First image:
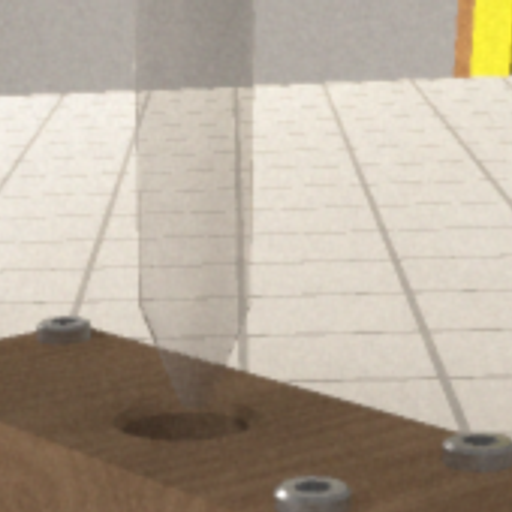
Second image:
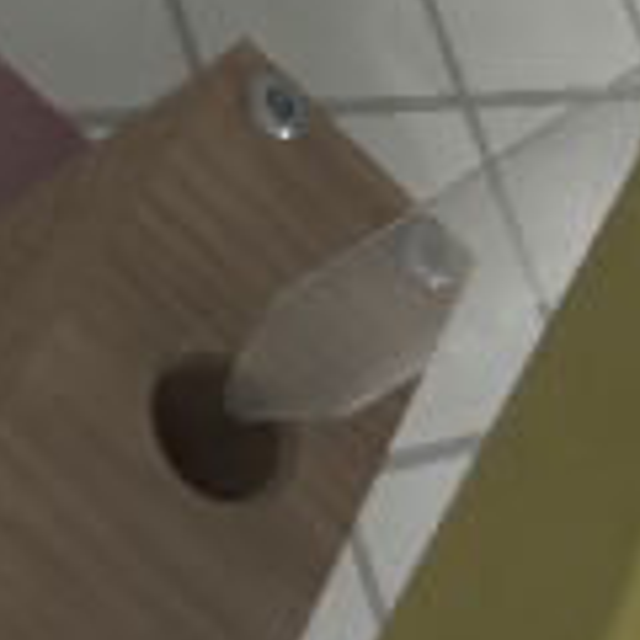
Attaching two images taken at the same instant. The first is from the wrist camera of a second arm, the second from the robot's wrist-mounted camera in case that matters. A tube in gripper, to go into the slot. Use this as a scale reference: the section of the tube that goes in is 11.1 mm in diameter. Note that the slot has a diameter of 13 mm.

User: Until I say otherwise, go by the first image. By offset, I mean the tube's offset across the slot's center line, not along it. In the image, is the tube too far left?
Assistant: No
